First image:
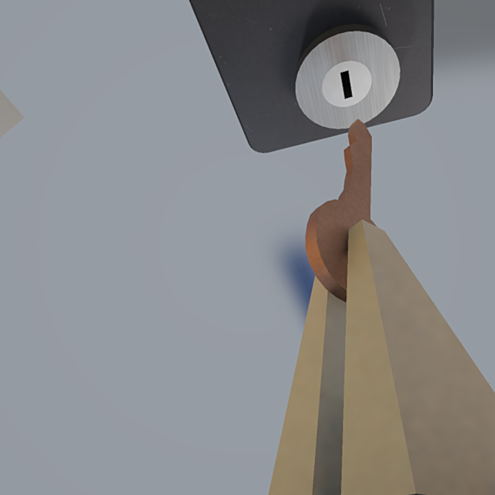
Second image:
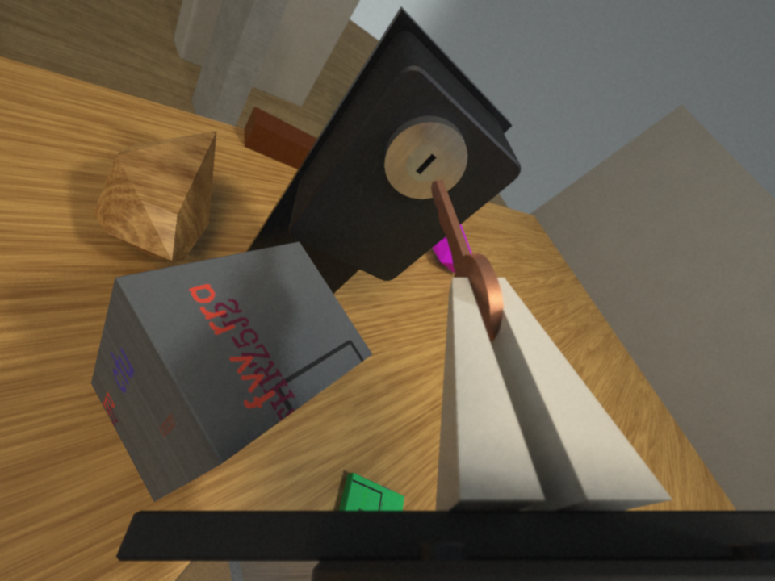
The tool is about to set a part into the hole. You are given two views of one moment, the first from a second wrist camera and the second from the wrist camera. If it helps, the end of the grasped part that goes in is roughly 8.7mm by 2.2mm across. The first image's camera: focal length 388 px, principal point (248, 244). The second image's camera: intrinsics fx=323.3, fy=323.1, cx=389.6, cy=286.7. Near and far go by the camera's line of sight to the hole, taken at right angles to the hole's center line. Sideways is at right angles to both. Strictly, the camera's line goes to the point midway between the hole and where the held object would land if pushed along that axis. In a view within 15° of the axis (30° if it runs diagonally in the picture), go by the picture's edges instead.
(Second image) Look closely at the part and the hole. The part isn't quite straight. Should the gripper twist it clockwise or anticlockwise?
clockwise
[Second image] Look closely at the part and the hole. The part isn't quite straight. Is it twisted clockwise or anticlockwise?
anticlockwise
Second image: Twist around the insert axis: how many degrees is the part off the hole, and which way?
36°, counterclockwise
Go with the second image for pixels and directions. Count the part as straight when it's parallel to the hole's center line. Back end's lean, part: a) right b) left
a
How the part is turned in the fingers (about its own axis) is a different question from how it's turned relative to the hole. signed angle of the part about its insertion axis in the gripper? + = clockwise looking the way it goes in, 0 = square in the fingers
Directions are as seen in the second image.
+4°
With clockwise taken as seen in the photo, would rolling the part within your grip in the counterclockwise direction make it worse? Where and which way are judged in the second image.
No
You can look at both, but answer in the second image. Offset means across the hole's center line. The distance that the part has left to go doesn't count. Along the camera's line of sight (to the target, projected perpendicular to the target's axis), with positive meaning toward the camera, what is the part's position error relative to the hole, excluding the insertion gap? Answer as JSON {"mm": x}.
{"mm": 2.3}
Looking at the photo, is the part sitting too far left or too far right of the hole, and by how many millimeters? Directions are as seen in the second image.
Too far right, 1.6 mm
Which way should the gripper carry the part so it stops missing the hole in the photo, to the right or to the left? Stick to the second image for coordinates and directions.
It should carry it to the left.
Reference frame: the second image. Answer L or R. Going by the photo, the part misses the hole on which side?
R
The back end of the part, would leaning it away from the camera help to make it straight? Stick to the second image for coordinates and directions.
No
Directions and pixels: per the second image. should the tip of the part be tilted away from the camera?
yes
